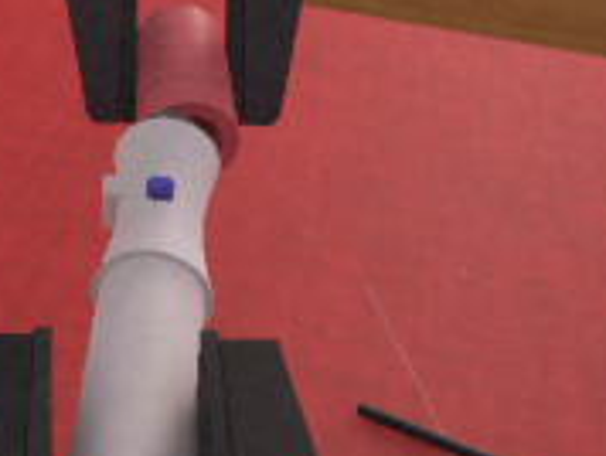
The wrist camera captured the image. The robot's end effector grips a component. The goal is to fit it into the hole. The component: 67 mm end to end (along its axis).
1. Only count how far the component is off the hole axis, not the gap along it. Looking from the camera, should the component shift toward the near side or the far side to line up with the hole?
Far side
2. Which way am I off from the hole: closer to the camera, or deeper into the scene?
Closer to the camera.
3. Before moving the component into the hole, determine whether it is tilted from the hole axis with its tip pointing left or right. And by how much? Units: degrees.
7 deg right
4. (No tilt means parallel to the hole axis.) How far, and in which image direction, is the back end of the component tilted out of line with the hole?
7° to the left
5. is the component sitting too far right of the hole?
no
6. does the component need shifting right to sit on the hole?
yes
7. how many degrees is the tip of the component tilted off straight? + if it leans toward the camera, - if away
-2°
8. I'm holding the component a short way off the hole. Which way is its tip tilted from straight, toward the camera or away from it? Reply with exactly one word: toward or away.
away
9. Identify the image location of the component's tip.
[169, 133]
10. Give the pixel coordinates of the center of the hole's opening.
[190, 142]
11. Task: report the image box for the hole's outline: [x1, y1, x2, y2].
[157, 116, 222, 167]
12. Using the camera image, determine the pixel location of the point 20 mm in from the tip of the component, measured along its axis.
[157, 240]
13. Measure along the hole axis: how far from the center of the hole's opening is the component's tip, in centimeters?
0.22 cm
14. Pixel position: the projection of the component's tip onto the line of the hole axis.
[191, 153]
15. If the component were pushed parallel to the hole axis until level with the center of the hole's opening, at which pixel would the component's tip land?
[168, 122]
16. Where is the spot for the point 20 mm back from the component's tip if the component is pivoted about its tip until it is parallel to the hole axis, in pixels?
[179, 245]
